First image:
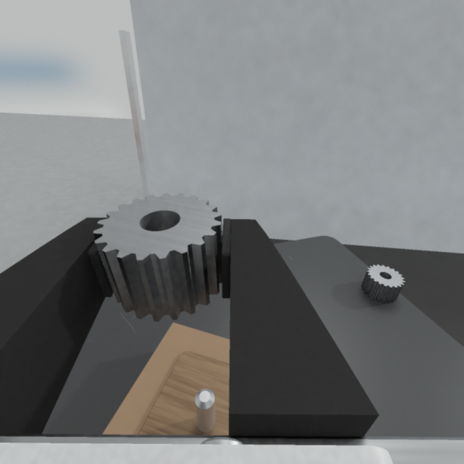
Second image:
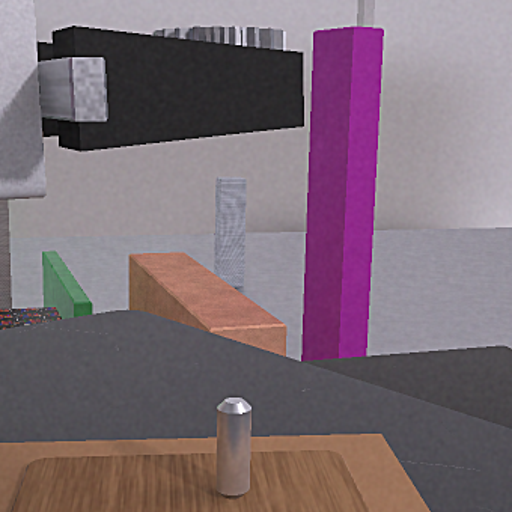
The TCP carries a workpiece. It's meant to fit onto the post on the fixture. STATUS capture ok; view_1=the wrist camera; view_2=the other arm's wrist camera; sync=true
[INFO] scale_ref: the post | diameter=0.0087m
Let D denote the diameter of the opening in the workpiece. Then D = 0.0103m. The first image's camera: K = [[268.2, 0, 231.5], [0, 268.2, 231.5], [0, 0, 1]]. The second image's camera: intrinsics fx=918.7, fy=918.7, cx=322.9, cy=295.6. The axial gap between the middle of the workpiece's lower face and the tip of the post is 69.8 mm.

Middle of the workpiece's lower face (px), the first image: (171, 277)
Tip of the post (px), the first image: (204, 396)
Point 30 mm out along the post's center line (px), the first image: (202, 355)
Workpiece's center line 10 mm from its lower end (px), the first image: (166, 250)
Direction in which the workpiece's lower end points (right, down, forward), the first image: [0.02, 0.83, 0.56]
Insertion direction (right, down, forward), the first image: [-0.03, 0.85, 0.53]
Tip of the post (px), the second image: (234, 400)
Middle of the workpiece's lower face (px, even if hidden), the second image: (222, 117)
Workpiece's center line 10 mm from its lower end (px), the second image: (221, 74)
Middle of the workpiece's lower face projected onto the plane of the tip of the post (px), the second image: (218, 391)
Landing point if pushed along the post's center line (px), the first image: (185, 398)
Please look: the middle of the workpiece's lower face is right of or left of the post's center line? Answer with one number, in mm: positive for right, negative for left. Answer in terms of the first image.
-8.4
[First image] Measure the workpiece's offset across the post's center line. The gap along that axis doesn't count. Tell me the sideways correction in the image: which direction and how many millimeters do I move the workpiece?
Right, 8.4 mm
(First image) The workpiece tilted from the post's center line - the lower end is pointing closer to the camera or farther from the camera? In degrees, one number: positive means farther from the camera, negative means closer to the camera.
1
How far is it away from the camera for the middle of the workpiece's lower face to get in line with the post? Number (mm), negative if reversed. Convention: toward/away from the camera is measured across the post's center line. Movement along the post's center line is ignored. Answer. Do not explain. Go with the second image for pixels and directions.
-7.2
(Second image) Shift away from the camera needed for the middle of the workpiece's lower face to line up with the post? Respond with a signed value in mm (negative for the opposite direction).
-7.2
